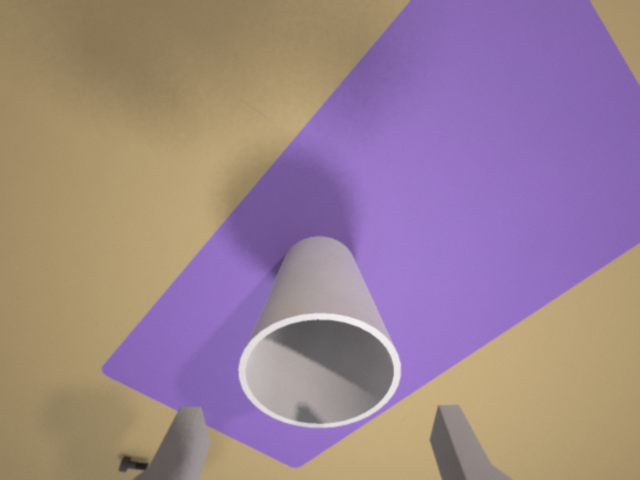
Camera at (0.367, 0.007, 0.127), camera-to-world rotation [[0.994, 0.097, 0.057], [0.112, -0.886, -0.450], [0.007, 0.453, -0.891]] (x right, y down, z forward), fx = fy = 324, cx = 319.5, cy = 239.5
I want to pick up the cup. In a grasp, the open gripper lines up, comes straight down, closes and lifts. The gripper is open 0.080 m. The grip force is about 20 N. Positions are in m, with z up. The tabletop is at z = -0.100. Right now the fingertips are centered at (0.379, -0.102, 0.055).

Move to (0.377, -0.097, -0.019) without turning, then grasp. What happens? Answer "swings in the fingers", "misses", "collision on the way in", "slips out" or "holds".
slips out

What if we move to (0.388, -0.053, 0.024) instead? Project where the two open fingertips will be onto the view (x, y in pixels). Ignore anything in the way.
(249, 264) and (465, 262)

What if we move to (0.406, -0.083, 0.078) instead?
(277, 470) and (578, 467)

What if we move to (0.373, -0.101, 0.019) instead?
(216, 345) and (395, 343)

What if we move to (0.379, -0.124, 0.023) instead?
(228, 390) and (399, 388)

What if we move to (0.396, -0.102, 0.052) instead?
(255, 421) and (476, 419)

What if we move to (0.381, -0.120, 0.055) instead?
(211, 455) and (423, 453)

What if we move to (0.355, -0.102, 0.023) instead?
(170, 351) and (354, 349)

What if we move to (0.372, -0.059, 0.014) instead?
(212, 260) and (411, 258)
